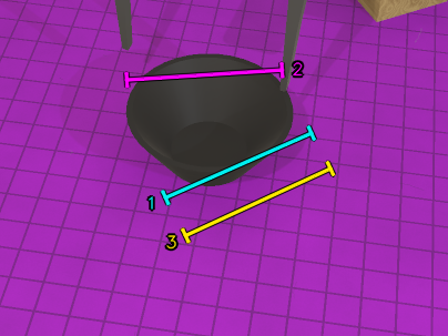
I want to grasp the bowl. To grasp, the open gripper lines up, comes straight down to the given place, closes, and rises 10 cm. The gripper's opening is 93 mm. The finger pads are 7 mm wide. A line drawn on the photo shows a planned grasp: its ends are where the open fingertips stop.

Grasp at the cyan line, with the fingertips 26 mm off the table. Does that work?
No
